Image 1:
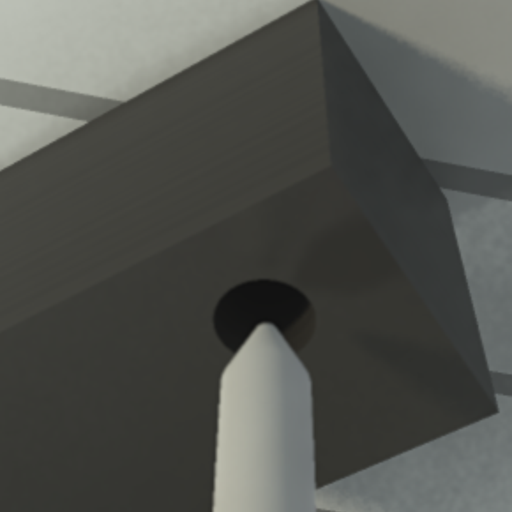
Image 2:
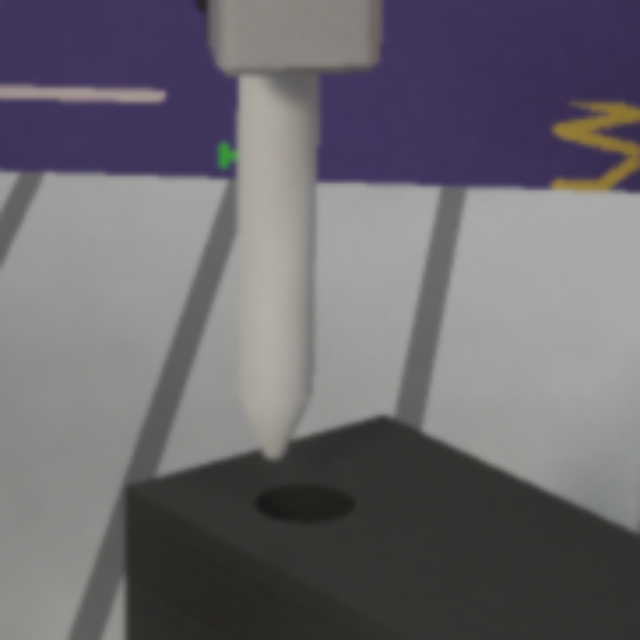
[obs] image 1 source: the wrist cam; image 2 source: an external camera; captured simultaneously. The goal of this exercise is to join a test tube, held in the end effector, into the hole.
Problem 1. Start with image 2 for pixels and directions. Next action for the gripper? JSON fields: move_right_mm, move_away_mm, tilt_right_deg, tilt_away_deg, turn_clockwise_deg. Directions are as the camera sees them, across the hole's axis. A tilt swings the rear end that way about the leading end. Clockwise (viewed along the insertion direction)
{"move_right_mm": 3.7, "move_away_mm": 0.2, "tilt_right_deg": 0, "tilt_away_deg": 0, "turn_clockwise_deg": 0}
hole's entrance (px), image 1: (264, 321)
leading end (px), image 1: (266, 331)
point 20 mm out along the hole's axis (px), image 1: (262, 455)
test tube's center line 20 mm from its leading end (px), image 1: (265, 477)
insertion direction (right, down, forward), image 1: [0.04, -0.43, 0.90]
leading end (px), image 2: (273, 455)
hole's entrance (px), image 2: (304, 503)
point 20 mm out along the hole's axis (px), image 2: (307, 345)
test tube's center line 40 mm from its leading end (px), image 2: (277, 130)
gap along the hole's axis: 6 mm
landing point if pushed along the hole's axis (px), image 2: (273, 503)
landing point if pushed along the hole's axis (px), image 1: (266, 295)
